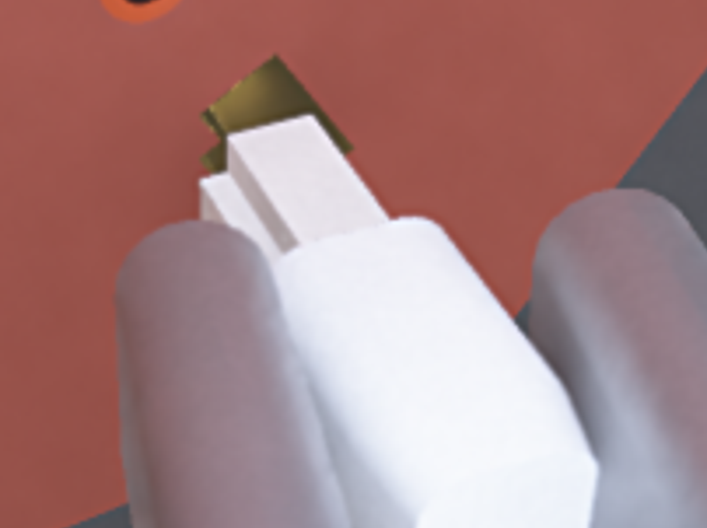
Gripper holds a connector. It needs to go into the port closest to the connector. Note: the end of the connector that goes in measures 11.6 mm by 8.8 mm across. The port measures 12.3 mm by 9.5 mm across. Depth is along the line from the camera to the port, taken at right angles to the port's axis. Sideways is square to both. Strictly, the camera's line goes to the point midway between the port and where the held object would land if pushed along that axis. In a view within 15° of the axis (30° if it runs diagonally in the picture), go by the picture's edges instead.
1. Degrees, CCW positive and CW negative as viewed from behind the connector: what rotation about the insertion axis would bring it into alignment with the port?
32°

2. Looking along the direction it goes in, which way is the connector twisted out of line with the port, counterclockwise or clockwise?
It's twisted 32° clockwise out of line.

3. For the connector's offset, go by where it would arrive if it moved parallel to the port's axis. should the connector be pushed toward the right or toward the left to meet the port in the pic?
toward the right

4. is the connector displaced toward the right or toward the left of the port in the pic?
toward the left

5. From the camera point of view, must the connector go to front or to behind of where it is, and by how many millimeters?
To front, 0.6 mm

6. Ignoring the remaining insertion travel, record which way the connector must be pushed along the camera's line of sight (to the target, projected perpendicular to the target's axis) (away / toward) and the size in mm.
Toward, 0.6 mm

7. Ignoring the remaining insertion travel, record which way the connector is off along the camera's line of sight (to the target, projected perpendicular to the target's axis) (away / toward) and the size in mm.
Away, 0.6 mm
